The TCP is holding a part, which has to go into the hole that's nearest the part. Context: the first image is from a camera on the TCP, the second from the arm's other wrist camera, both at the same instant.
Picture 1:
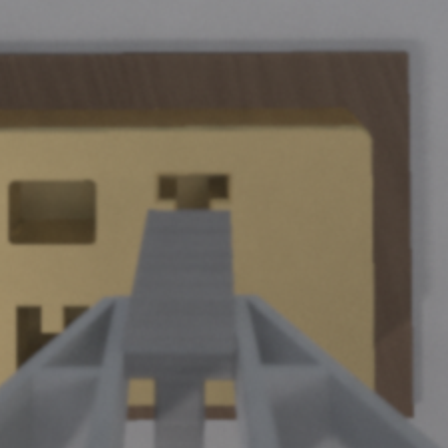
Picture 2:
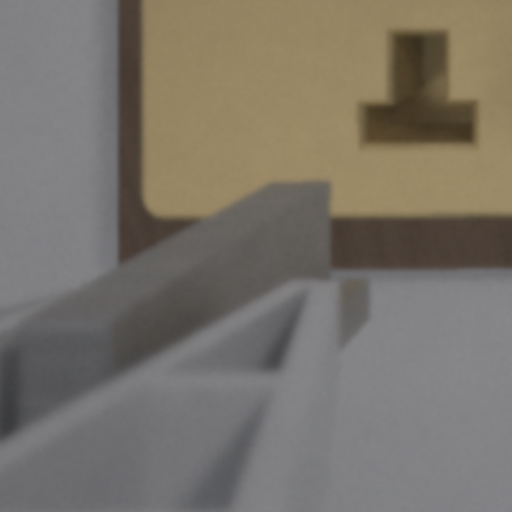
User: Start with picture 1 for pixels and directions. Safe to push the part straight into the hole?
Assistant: No. Swing the part's tail end 2.4° to the right and 2.0° nearer to the camera, pivoting on its leading end. Move the part 1.0 mm to the right and 8.4 mm further from the camera. Then push it straight in.
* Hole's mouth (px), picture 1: [193, 211]
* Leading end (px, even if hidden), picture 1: [189, 250]
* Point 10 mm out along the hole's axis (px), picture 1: [194, 228]
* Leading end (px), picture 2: [302, 249]
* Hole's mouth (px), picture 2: [417, 89]
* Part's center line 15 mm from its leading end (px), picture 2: [241, 295]
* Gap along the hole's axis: 43.6 mm
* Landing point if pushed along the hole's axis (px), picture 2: [427, 152]
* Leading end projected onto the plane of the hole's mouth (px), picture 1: [187, 170]
